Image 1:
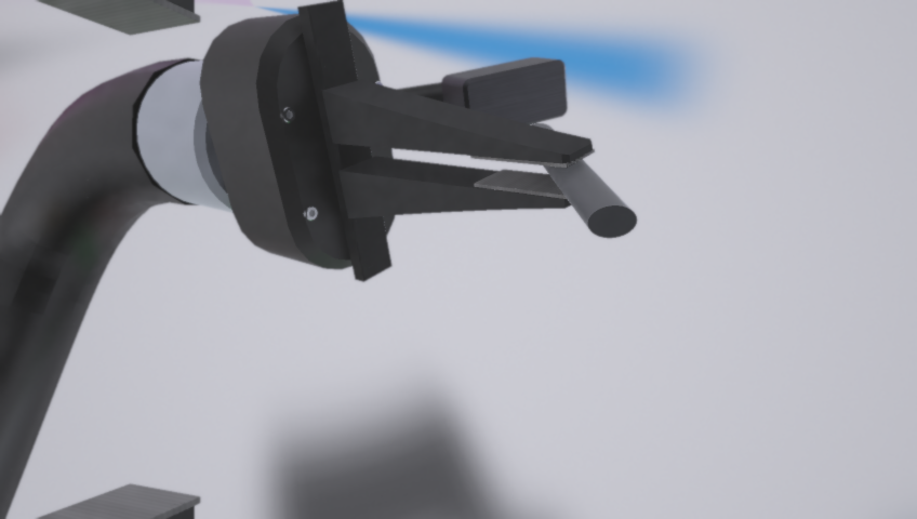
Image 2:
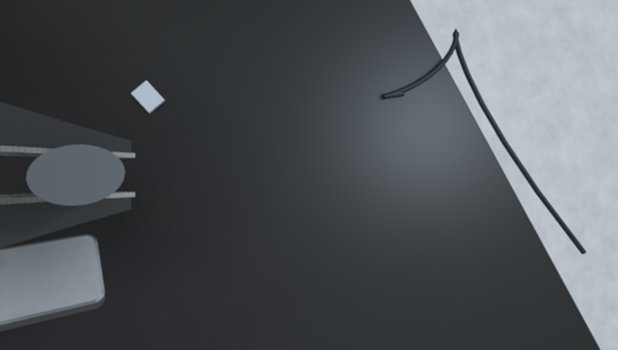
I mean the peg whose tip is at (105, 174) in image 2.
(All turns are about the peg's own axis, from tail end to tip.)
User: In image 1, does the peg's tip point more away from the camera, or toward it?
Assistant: toward
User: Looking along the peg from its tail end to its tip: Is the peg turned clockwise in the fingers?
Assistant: no
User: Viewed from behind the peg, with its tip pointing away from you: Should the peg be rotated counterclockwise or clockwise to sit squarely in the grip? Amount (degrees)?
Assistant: clockwise, 6.3°
